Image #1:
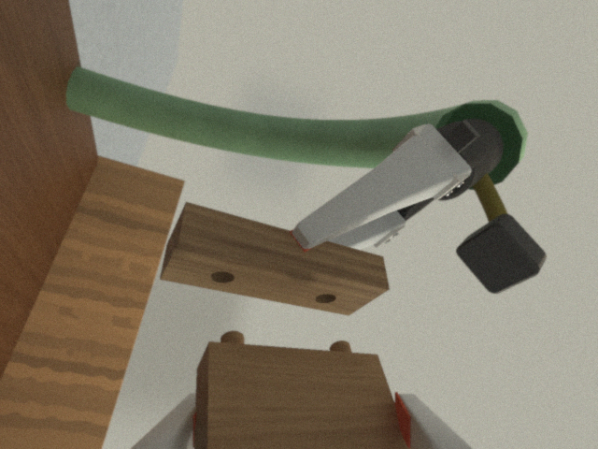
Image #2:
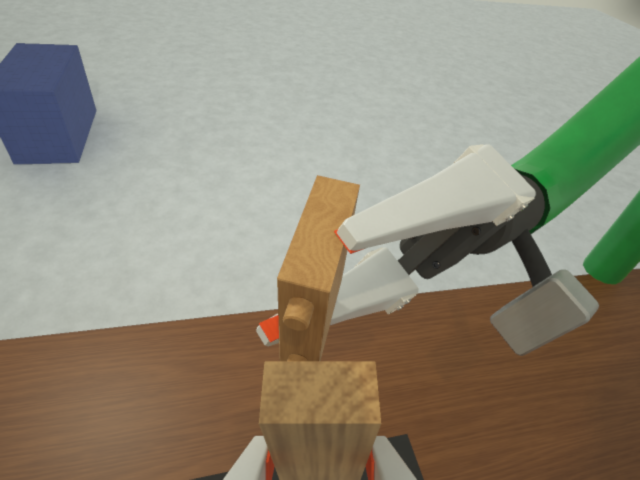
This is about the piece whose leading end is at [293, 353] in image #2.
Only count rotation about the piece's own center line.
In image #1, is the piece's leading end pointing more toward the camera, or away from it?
away

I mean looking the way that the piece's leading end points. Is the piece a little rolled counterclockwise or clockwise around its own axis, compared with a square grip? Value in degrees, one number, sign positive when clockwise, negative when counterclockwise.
23
